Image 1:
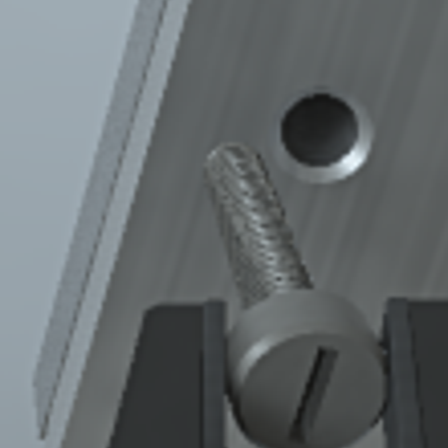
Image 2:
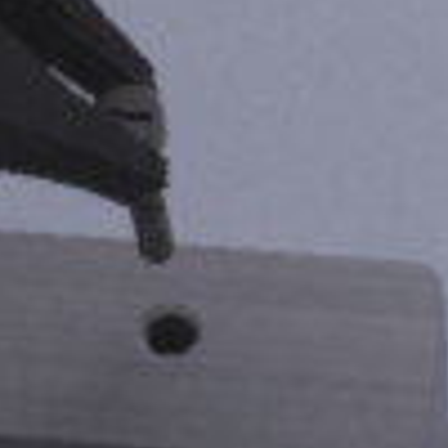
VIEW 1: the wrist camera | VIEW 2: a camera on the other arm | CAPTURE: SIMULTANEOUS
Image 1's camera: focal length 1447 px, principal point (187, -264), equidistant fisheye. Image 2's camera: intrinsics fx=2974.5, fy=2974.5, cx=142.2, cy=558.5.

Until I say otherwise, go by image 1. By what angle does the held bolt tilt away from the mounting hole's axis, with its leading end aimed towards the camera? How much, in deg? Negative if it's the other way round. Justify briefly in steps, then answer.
If it were straight, the held bolt would be seen about 21° from end-on
It's seen about 22° from end-on
Its tail end leans 22 - 21 = 1° farther from the camera, so its leading end points closer to the camera
Answer: 1

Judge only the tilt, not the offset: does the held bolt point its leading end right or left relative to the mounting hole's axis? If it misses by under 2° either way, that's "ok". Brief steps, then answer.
Leading end at (233, 169)
30 mm back along its center line: (312, 394)
If it were straight, that would be at (243, 396)
The difference has a component of 68.2 px right
At about 21.87 px/mm, that's 68.2 / 21.87 = 3.1 mm
Its tail end leans asin(3.1 / 30) = 6° that way, so its leading end points left
Answer: Left

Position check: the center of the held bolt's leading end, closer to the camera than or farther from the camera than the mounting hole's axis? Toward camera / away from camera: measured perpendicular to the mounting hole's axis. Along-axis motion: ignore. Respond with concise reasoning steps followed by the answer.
Image 1: leading end at (233, 169), mounting hole at (320, 135)
Image 2: leading end at (157, 249), mounting hole at (168, 331)
Let g be the gap along the axis, d the offset away from image 1's camera, and s the offset to the right in image 1
s ≈ -6.1 mm
In image 1 it looks 1.0 mm out along the axis: 0.34 g + 0.94 d + 0.08 s = 1.0
In image 2 it looks 9.0 mm out along the axis: 0.52 g - 0.06 d - 0.85 s = 9.0
Solving: g = 7.2 mm, d = -1.0 mm
Answer: Closer
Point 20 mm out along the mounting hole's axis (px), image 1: (346, 250)
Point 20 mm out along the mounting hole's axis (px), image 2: (147, 234)
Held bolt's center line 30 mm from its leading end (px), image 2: (126, 116)
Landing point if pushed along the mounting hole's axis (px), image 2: (164, 283)
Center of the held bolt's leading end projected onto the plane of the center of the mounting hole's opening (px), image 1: (231, 132)
